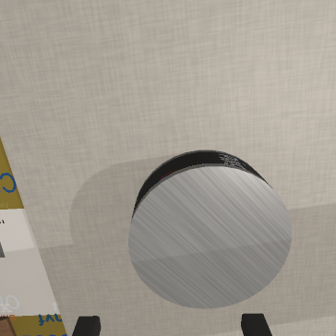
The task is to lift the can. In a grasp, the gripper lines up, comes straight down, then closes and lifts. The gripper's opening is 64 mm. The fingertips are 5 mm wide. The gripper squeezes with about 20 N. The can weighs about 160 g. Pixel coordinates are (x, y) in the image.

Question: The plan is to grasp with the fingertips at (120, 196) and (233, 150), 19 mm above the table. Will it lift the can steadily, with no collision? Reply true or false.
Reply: false
